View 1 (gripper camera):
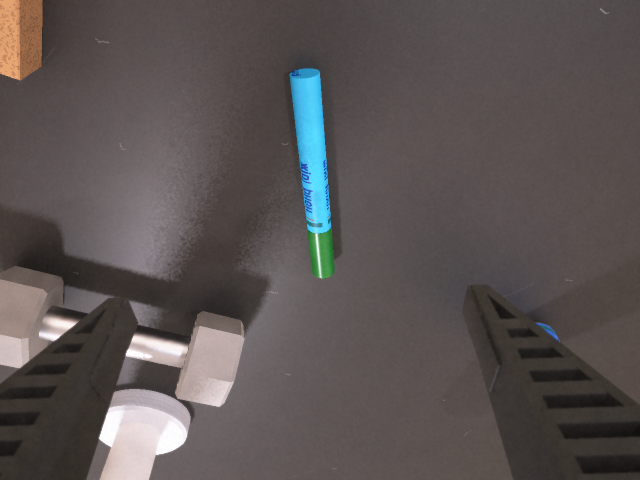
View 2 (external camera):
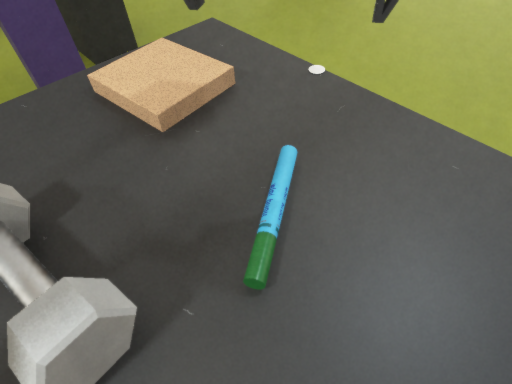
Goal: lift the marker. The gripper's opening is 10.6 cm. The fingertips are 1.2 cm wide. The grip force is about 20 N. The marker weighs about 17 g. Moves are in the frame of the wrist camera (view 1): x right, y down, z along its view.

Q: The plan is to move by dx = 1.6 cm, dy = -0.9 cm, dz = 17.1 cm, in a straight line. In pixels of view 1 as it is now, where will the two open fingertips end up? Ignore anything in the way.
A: (258, 258) and (408, 253)

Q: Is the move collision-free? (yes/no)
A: yes
